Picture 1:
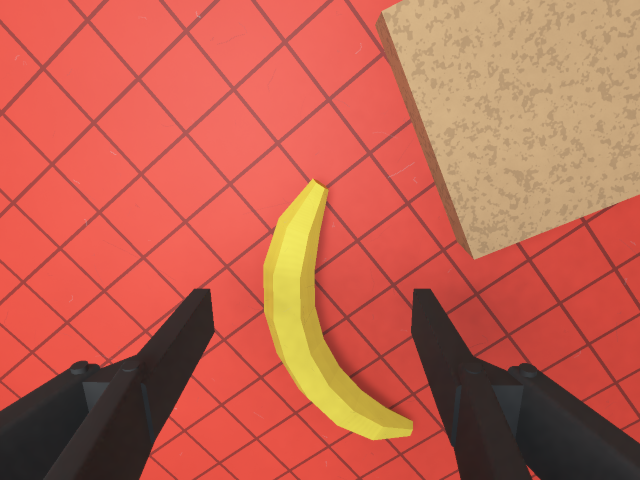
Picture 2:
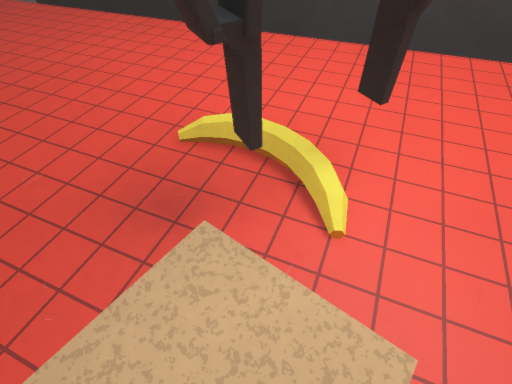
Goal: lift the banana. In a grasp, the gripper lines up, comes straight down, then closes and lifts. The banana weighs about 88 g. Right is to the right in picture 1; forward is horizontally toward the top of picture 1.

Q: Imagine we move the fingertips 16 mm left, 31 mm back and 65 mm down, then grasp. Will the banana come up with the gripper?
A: Yes.

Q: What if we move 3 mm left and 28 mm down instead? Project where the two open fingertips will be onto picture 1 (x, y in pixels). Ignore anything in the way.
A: [222, 284] and [395, 284]

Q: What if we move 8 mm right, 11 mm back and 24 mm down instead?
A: [243, 307] and [418, 307]

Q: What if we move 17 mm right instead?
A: [251, 311] and [451, 311]

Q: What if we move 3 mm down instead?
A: [214, 307] and [410, 308]

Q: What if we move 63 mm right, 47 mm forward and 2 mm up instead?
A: [360, 208] and [586, 207]

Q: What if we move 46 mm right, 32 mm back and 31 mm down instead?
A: [320, 339] and [485, 339]

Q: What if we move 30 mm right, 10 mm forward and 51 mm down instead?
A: [293, 250] and [453, 250]
